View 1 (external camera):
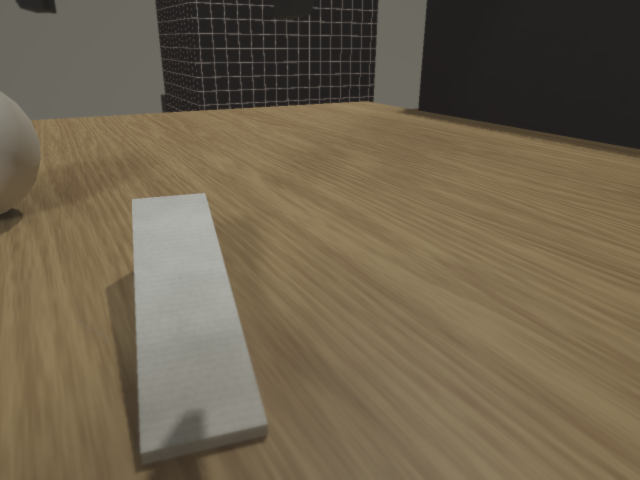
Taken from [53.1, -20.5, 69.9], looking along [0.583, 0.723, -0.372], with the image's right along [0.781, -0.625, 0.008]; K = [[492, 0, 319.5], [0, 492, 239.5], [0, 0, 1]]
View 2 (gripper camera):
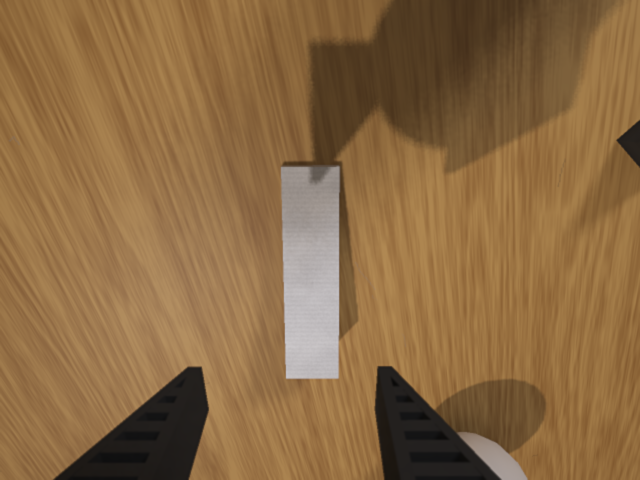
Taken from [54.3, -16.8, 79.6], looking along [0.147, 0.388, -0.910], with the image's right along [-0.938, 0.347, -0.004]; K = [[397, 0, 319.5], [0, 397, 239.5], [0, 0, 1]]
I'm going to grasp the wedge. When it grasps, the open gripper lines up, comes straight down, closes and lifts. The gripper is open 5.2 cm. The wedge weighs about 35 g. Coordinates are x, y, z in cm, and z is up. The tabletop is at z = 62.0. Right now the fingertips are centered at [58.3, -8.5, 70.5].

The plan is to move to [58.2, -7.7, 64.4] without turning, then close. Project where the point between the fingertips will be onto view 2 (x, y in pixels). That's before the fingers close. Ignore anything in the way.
[309, 298]

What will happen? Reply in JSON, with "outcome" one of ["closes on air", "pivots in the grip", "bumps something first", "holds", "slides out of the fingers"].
{"outcome": "closes on air"}
